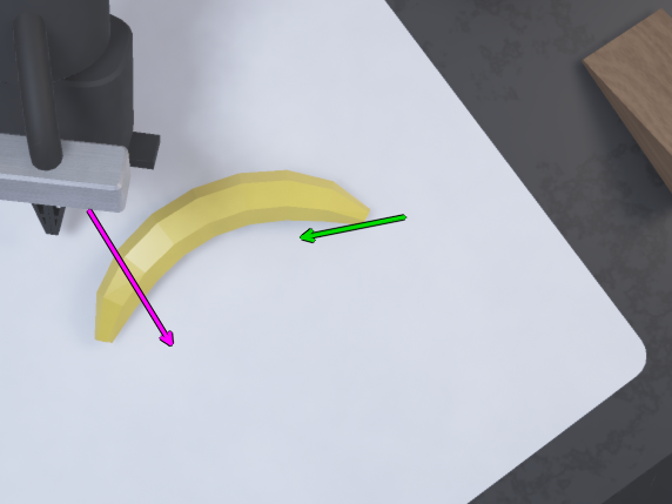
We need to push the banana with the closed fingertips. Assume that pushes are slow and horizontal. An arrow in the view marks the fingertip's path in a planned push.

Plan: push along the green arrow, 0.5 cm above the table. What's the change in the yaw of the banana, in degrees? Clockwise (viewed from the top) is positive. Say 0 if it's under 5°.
0
